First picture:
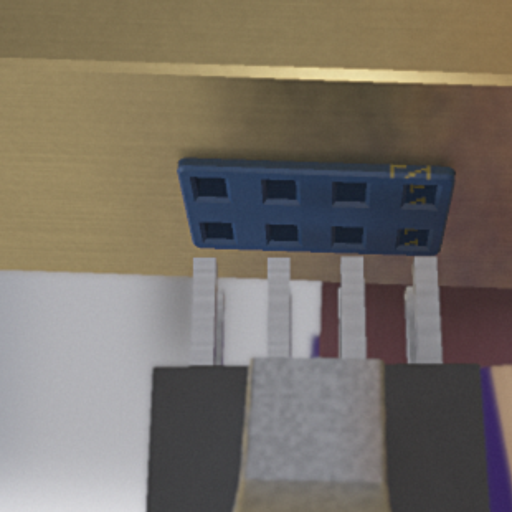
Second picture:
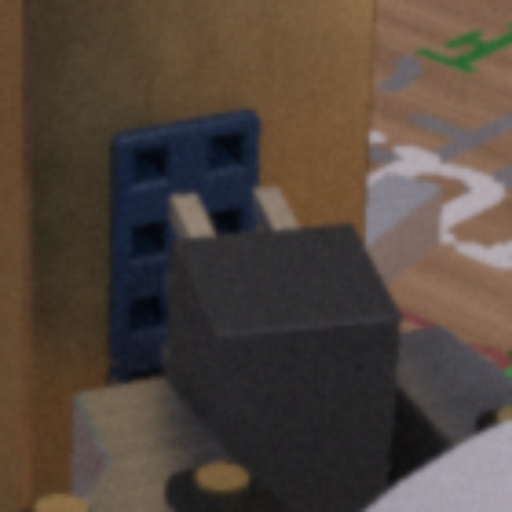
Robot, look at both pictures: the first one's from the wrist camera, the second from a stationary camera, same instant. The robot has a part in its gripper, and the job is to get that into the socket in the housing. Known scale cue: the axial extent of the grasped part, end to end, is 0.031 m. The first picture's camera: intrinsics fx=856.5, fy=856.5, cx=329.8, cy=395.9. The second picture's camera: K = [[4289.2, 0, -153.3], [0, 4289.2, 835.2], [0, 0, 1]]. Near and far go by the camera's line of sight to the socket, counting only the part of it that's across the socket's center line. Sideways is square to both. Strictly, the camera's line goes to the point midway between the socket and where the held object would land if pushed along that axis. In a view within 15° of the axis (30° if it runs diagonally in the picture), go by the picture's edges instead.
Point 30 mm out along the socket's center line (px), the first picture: [304, 449]
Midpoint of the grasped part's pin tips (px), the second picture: [217, 313]
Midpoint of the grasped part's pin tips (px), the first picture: [315, 277]
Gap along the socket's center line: 8.4 mm

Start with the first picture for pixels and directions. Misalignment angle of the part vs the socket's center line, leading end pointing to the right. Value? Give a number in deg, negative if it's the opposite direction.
-3

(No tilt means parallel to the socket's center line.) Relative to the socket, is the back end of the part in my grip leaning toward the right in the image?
Yes

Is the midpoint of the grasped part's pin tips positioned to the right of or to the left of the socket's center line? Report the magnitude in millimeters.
0.3 mm right

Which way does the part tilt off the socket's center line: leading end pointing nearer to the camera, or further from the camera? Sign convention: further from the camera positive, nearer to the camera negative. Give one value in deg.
-10

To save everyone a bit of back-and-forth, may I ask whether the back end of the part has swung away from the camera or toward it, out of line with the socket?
Away
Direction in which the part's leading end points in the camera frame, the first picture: [-0.01, -0.96, 0.29]
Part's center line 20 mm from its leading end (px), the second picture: [269, 421]
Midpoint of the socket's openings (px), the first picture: [316, 216]
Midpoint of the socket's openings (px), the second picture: [186, 272]
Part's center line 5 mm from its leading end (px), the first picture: [315, 317]
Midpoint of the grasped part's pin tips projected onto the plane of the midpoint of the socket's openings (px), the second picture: [183, 275]
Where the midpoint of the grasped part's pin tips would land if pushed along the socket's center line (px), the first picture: [318, 218]
